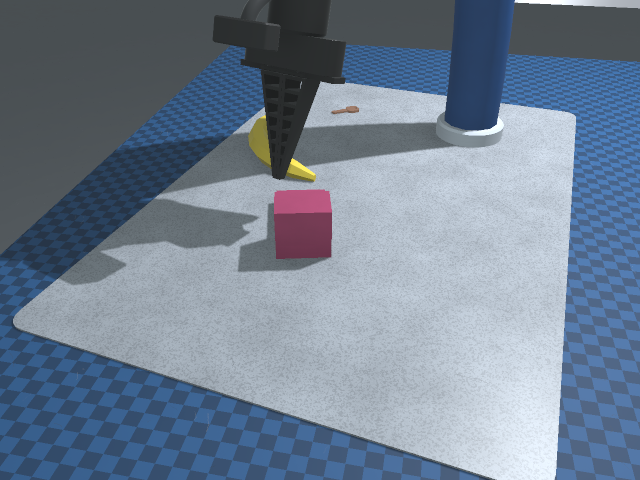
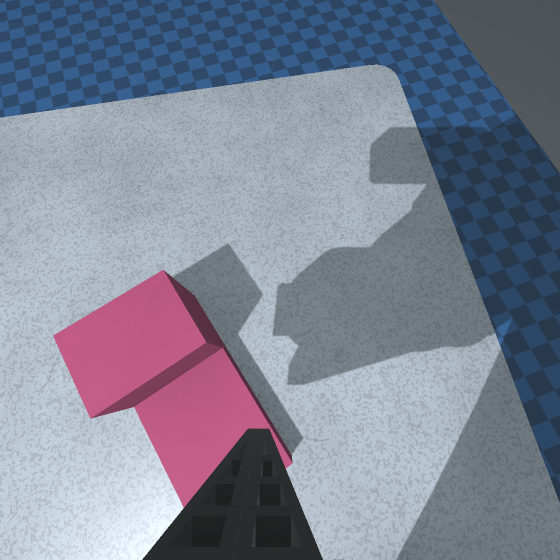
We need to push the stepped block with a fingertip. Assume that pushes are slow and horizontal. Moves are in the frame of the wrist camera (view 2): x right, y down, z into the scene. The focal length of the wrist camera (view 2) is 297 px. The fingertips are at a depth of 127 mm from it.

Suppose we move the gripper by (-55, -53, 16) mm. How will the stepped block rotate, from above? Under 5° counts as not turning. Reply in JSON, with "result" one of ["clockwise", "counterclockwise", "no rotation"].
{"result": "counterclockwise"}
